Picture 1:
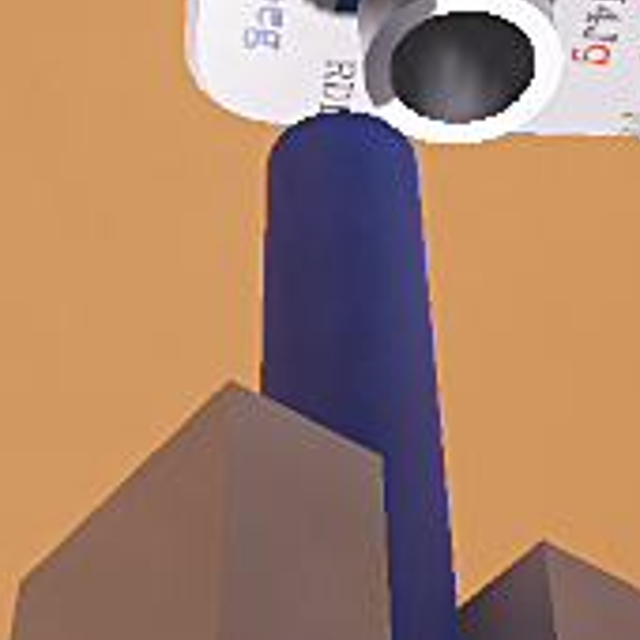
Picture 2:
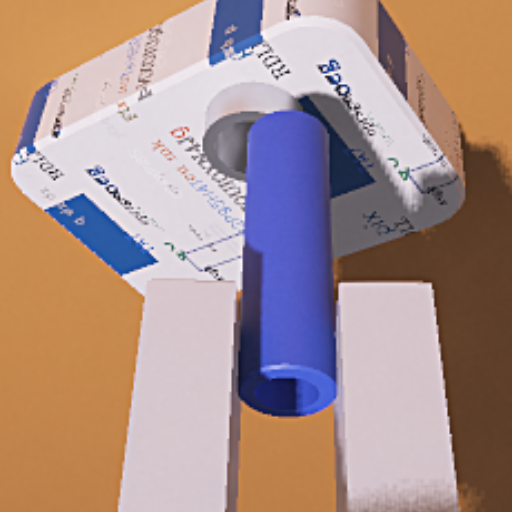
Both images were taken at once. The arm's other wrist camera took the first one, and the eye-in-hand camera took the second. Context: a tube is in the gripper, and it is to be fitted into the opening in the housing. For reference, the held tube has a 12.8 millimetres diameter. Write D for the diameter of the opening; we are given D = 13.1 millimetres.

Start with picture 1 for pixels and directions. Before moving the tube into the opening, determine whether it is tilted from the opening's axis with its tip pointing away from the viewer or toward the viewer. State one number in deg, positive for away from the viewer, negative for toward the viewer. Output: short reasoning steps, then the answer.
Tip at (341, 168)
20 mm back along its center line: (348, 366)
If it were straight, that would be at (358, 370)
The difference has a component of 5.4 px toward the viewer
At about 9.36 px/mm, that's 5.4 / 9.36 = 0.6 mm
Its tail end leans asin(0.6 / 20) = 2° that way, so its tip points away from the viewer
Final answer: 2
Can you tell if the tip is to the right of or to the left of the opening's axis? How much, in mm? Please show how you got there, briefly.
Tip at (341, 168), opening at (462, 68)
Gap along the axis ≈ 7.5 mm
Pushed straight in, it lands at (336, 106)
Its miss has a component of 129.8 px to the left
Scale that way ≈ 11.37 px/mm
Offset = 129.8 / 11.37 = 11.4 mm
Final answer: left, 11.4 mm
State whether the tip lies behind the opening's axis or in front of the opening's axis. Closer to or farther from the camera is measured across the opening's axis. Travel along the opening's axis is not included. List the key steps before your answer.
Picture 1: tip at (341, 168), opening at (462, 68)
Picture 2: tip at (287, 139), opening at (252, 148)
Let g be the gap along the axis, d the offset away from picture 1's camera, and s the offset to the right in picture 1
s ≈ -11.4 mm
In picture 1 it looks 6.4 mm out along the axis: 0.67 g + 0.74 d + 0.04 s = 6.4
In picture 2 it looks -2.0 mm out along the axis: 0.71 g - 0.45 d + 0.54 s = -2.0
Solving: g = 7.5 mm, d = 2.5 mm
Final answer: behind
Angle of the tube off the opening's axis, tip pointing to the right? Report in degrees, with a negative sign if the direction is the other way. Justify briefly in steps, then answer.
Tip at (341, 168)
20 mm back along its center line: (348, 366)
If it were straight, that would be at (358, 370)
The difference has a component of 9.2 px to the left
At about 13.69 px/mm, that's 9.2 / 13.69 = 0.7 mm
Its tail end leans asin(0.7 / 20) = 2° that way, so its tip points to the right
Final answer: 2
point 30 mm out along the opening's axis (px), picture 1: (516, 357)
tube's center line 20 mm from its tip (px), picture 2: (287, 236)
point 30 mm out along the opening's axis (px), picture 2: (238, 288)
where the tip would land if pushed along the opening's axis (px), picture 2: (290, 107)
